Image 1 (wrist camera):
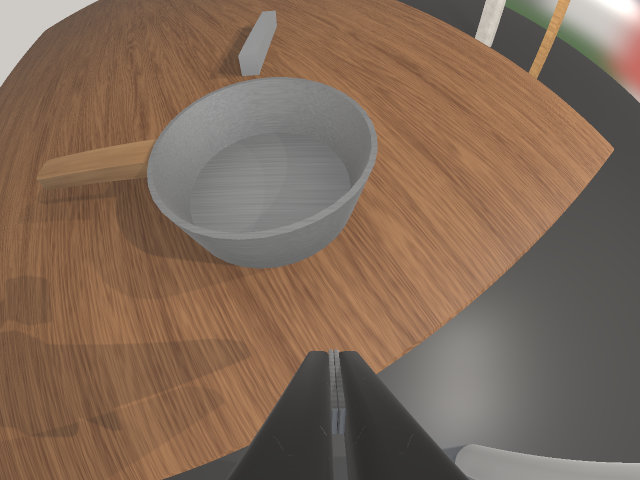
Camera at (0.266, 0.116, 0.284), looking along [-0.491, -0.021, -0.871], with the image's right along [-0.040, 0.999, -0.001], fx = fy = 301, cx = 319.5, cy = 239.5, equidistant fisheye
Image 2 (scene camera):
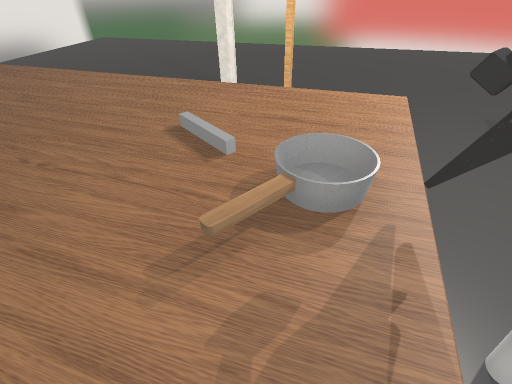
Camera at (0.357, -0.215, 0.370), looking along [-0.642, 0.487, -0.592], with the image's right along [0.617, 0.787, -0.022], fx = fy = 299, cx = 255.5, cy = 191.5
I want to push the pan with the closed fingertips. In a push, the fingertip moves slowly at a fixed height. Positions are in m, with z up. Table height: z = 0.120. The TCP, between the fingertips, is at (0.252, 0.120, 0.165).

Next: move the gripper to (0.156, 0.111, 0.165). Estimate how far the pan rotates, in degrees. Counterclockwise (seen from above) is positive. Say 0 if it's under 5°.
16

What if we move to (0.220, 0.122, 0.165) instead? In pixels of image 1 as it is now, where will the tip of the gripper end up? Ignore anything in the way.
(340, 283)

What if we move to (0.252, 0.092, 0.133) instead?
(272, 363)

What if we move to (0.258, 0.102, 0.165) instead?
(285, 373)
